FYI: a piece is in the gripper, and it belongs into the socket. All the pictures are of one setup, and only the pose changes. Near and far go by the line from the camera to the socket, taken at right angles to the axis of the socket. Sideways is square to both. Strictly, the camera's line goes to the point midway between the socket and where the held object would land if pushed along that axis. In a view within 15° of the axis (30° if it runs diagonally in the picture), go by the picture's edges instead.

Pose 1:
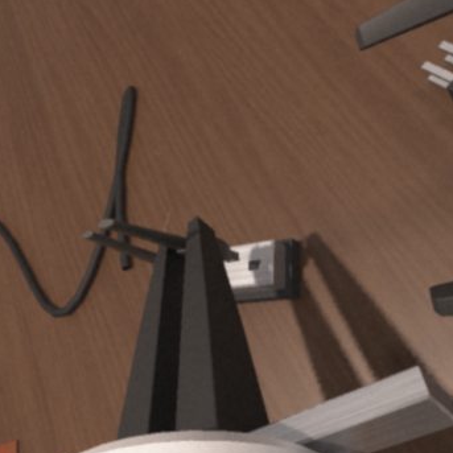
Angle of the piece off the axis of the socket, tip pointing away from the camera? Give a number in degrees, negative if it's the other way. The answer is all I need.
+5

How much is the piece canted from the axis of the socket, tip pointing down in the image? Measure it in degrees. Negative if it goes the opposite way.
-4

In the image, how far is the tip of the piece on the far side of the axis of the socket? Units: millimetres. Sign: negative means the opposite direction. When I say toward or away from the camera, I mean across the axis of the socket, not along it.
+1
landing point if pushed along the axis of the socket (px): [251, 265]
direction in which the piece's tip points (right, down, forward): [0.60, 0.13, 0.79]

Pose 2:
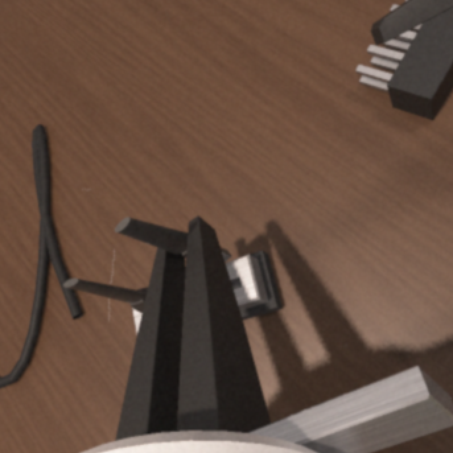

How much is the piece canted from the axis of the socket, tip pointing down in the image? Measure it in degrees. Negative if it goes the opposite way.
-4

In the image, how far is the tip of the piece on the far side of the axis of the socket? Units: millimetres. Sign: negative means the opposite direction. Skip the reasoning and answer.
+7
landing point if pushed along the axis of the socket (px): [228, 258]
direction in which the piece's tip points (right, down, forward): [0.48, 0.12, 0.87]

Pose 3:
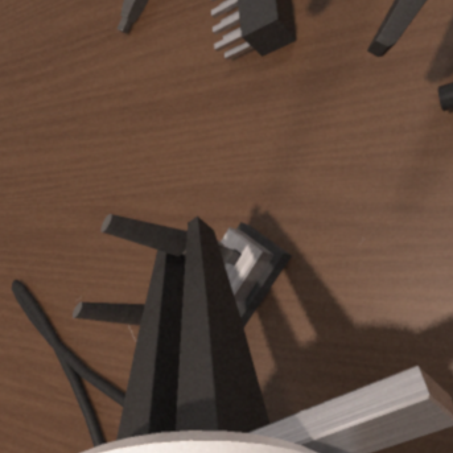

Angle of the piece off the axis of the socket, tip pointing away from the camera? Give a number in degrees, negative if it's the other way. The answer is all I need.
0

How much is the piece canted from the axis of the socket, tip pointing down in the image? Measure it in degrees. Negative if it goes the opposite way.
0

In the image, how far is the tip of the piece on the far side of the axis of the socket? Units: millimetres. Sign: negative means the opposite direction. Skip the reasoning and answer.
0
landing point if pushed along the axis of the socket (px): [234, 257]
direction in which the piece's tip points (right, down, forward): [0.60, 0.13, 0.79]

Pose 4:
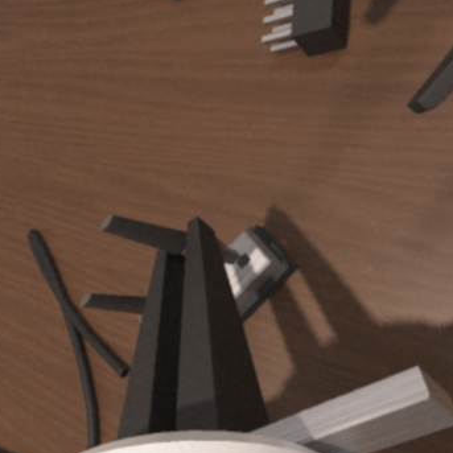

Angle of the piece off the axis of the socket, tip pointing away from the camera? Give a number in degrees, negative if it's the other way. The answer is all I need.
0

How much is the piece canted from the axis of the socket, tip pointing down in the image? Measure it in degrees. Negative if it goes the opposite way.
0

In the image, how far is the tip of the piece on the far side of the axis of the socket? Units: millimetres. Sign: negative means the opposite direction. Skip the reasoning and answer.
0
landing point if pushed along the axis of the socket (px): [243, 260]
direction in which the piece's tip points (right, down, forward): [0.60, 0.14, 0.79]

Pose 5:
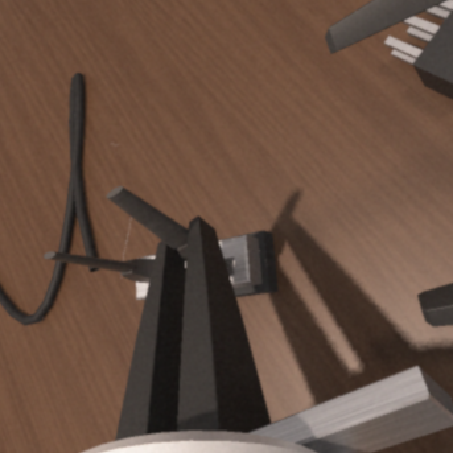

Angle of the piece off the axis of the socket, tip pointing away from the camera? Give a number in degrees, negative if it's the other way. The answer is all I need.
0

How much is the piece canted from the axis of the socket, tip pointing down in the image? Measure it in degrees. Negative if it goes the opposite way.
+13

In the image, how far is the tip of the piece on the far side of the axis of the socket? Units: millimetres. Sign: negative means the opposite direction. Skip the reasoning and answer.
-1
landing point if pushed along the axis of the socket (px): [228, 272]
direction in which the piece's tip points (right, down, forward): [0.53, 0.34, 0.78]
